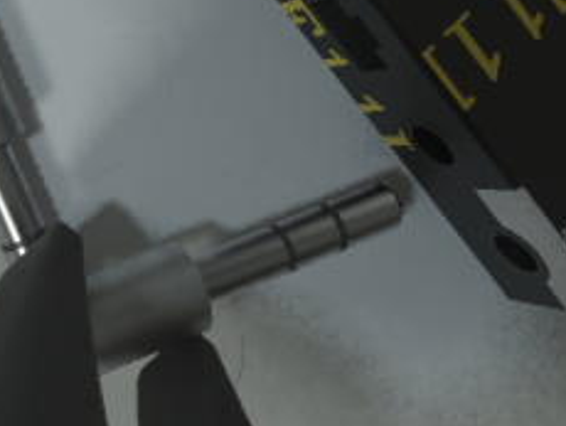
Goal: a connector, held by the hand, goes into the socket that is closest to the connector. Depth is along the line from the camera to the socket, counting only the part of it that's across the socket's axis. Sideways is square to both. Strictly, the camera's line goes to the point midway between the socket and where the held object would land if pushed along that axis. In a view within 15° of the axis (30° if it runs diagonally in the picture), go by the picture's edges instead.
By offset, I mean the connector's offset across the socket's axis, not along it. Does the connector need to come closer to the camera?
No.
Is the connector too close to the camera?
Yes.
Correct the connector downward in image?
No
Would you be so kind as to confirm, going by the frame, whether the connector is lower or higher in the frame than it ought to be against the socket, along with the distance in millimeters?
Lower, 1.6 mm
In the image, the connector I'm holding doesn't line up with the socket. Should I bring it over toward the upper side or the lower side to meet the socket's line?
upper
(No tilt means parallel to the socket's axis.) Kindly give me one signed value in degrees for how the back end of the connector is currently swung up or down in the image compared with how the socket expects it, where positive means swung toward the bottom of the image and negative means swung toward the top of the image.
-19.4°
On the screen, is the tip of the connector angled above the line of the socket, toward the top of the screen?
No
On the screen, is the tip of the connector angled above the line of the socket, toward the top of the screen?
No
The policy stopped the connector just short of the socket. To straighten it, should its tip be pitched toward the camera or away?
Its tip should be pitched toward the camera.
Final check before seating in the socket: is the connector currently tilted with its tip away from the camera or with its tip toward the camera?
It is tilted with its tip 9.7° away from the camera.
